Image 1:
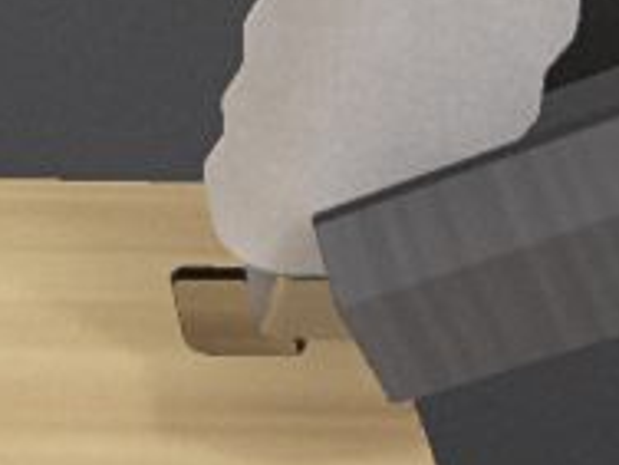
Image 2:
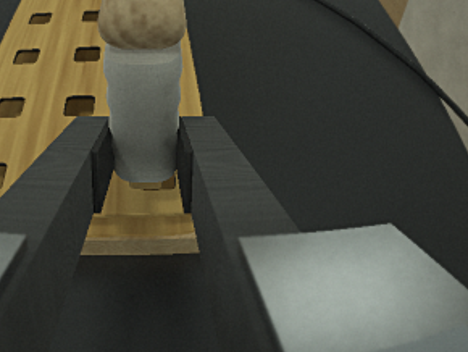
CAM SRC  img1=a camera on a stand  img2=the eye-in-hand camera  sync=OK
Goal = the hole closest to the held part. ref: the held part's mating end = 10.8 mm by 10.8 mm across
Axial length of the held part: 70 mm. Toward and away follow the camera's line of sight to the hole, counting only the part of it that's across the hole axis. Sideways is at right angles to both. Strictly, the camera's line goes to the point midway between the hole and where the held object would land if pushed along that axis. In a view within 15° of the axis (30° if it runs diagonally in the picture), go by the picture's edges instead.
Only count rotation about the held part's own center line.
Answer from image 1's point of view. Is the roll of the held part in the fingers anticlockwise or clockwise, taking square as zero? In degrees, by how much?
0°
